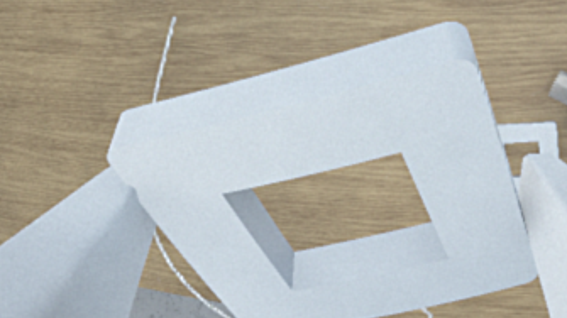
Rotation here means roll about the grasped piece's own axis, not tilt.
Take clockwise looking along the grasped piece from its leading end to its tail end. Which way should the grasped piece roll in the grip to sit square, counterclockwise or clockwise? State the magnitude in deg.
counterclockwise, 20°
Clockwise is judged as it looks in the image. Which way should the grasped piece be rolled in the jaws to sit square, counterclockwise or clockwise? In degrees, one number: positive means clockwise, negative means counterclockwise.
20
